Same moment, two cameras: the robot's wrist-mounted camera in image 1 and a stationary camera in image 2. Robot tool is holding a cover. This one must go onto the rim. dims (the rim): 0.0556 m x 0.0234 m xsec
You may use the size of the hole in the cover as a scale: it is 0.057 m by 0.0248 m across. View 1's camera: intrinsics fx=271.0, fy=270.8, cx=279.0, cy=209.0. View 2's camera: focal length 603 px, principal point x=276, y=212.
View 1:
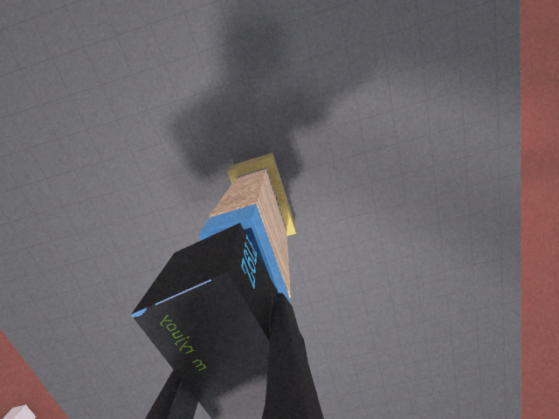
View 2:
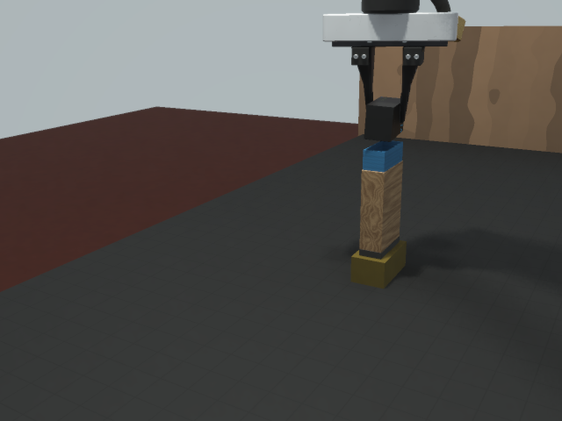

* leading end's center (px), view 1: x=243, y=298
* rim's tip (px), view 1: x=247, y=282
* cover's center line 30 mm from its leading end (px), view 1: x=236, y=360
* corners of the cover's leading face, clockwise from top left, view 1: x=174, y=252, x=240, y=222, x=304, y=339, x=246, y=362
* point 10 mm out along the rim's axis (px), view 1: x=244, y=296
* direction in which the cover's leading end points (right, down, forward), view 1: [-0.05, -0.30, 0.95]
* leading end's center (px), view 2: x=383, y=134
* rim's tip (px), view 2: x=383, y=145
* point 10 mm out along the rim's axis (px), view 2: x=384, y=136
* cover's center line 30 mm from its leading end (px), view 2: x=386, y=106
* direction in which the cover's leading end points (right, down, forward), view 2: [-0.03, 0.94, 0.34]
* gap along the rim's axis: 0.012 m
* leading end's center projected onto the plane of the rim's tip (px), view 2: x=383, y=145
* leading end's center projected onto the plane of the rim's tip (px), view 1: x=247, y=282

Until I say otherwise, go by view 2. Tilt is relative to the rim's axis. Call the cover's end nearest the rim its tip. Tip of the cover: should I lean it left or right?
Right.

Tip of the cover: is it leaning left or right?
Left.

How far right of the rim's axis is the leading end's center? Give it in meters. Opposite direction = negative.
0.000

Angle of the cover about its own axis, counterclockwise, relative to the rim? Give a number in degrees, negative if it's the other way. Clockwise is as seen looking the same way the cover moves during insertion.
7.4

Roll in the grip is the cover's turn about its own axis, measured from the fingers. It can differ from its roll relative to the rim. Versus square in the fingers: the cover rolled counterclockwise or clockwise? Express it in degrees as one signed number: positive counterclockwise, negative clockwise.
-6.0
